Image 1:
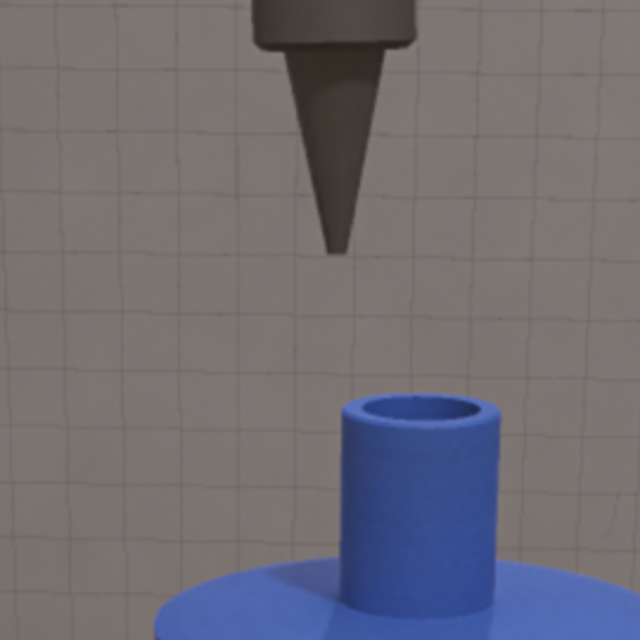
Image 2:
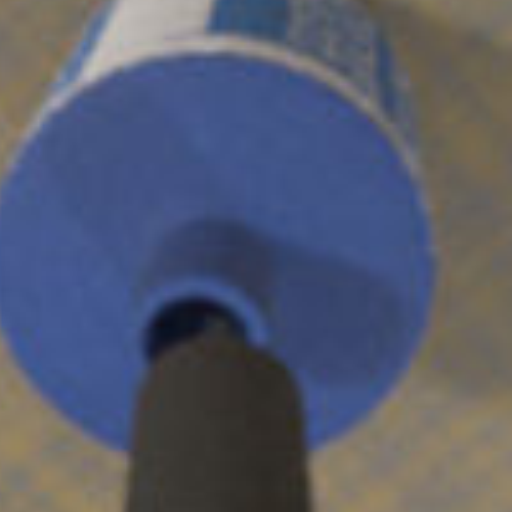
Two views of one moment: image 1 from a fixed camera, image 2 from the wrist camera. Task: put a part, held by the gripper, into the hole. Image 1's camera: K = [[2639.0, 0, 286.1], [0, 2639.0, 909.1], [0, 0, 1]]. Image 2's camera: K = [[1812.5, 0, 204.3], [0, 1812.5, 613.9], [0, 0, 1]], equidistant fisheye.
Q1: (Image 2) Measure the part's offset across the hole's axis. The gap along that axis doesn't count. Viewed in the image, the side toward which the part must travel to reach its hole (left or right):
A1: Left

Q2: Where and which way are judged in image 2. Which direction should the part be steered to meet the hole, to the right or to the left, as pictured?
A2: It should be steered to the left.

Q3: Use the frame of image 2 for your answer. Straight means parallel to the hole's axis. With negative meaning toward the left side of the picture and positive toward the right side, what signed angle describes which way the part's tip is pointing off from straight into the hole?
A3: -3.4°

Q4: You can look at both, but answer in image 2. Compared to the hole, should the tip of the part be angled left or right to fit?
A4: Right.

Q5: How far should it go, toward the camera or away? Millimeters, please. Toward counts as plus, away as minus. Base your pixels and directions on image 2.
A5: -11.4 mm

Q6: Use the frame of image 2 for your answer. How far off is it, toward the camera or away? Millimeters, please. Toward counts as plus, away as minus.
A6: +11.4 mm
